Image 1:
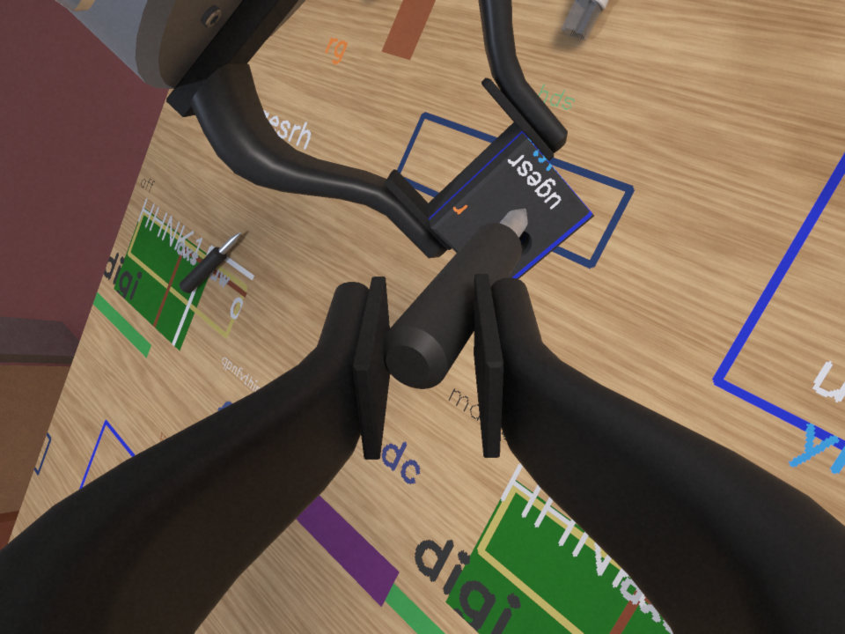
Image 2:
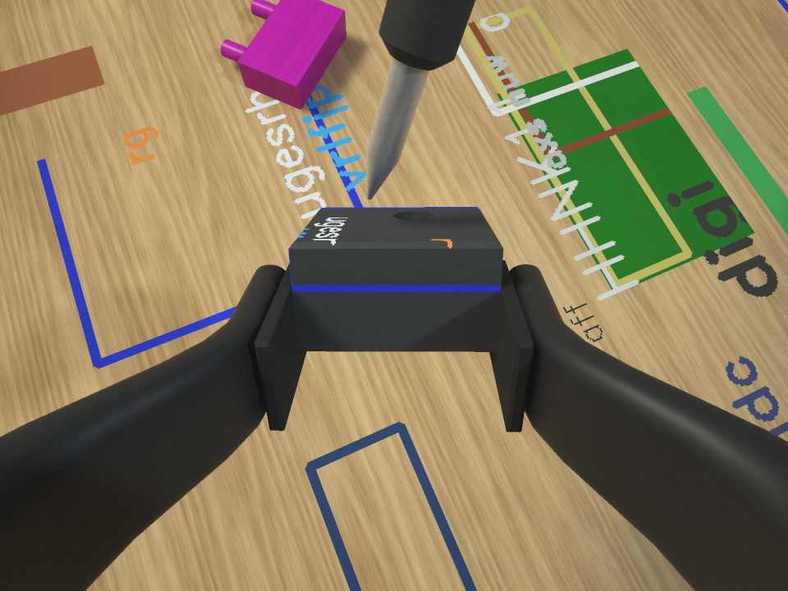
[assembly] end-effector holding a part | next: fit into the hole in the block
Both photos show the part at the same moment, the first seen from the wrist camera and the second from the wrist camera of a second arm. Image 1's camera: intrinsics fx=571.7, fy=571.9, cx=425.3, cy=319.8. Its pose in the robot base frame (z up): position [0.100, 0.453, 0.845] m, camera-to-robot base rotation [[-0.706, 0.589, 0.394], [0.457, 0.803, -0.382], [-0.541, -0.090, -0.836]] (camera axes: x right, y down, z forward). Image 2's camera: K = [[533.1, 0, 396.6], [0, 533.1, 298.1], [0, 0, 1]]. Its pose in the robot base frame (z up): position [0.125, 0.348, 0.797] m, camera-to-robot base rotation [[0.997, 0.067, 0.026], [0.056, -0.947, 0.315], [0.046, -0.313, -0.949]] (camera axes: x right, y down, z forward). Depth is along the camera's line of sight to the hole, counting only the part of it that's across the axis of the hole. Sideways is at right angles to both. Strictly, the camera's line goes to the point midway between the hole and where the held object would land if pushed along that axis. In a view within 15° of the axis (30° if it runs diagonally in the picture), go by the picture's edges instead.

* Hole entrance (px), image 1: [517, 243]
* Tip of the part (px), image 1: [524, 210]
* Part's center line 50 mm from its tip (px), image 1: [454, 303]
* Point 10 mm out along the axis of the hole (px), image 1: [526, 260]
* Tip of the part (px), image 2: [369, 198]
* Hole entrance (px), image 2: [414, 215]
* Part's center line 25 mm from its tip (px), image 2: [418, 39]
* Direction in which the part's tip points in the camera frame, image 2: [-0.30, 0.73, 0.62]
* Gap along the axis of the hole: 0.005 m
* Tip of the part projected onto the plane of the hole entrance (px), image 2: [370, 226]
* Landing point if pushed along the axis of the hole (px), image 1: [520, 203]

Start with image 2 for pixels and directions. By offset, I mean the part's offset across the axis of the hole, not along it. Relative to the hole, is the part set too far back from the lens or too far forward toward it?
Too far forward toward the lens, 8 mm.

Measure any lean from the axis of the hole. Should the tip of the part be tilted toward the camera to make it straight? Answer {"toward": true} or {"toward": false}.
{"toward": true}
